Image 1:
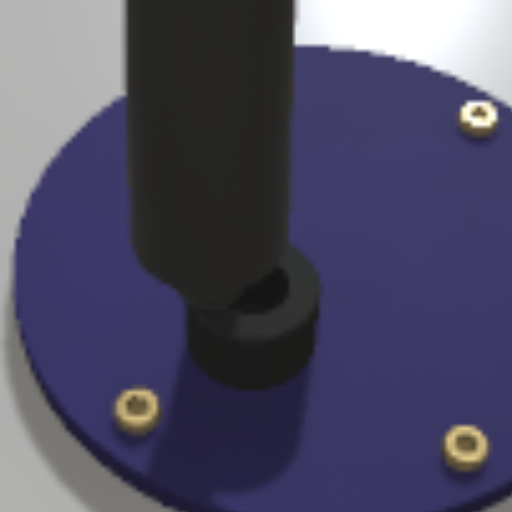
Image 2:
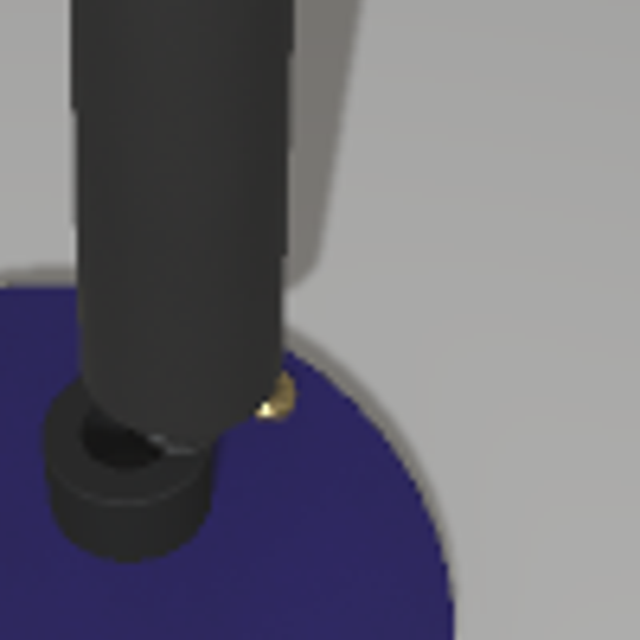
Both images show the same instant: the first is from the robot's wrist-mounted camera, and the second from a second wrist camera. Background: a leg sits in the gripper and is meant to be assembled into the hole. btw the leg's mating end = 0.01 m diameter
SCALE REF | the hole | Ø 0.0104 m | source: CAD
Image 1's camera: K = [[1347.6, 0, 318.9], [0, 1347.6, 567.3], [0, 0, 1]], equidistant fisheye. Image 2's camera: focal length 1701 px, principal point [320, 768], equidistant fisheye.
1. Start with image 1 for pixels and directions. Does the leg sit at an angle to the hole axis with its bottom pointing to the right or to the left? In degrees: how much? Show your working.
Bottom at [209, 283]
50 mm back along its center line: [209, 12]
If it were straight, that would be at [209, 12]
The difference has a component of 0.0 px to the left
At about 9.03 px/mm, that's 0.0 / 9.03 = 0.0 mm
Its top leans asin(0.0 / 50) = 0° that way
Final answer: 0 degrees
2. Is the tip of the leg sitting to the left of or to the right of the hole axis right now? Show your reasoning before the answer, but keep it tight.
Bottom at [209, 283], hole at [253, 285]
Gap along the axis ≈ 1.2 mm
Pushed straight in, it lands at [210, 289]
Its miss has a component of 43.0 px to the left
Scale that way ≈ 7.11 px/mm
Offset = 43.0 / 7.11 = 6.0 mm
Final answer: left
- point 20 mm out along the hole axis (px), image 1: [256, 191]
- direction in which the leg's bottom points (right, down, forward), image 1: [-0.06, 0.43, 0.90]
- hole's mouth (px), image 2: [127, 430]
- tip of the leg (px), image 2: [182, 419]
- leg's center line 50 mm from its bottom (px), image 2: [181, 93]
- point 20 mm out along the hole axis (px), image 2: [121, 319]
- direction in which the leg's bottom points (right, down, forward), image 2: [-0.07, 0.40, 0.92]
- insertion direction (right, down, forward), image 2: [-0.07, 0.40, 0.92]
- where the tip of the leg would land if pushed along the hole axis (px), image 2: [182, 425]
